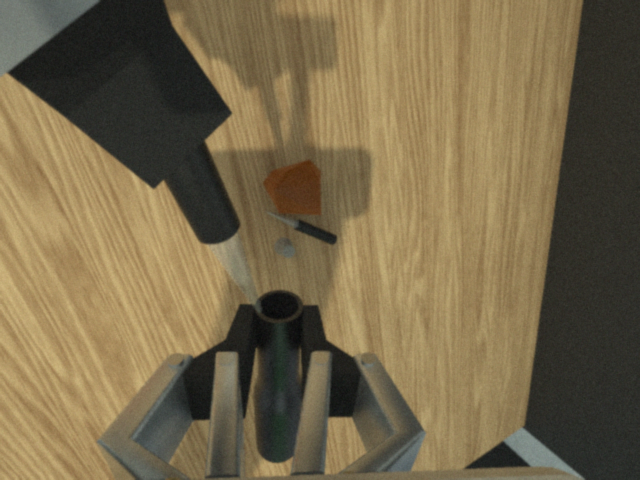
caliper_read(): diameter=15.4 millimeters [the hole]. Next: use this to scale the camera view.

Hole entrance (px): (279, 305)
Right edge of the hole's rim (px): (298, 304)
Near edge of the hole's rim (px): (280, 319)
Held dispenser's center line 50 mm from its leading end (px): (204, 201)
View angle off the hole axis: 48°
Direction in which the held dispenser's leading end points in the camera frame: [0.17, 0.74, 0.65]
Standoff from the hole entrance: 2 mm
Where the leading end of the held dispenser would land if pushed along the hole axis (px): (259, 314)
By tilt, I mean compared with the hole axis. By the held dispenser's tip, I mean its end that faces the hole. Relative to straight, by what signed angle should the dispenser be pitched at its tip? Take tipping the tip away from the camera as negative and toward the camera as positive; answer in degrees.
+9°
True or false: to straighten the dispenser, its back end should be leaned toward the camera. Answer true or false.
false
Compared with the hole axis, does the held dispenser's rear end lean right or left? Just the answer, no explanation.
Left
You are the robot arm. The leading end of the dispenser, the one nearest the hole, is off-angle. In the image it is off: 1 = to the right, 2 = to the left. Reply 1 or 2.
1
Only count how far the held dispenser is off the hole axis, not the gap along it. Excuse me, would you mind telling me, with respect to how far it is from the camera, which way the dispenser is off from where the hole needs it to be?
Too near the camera
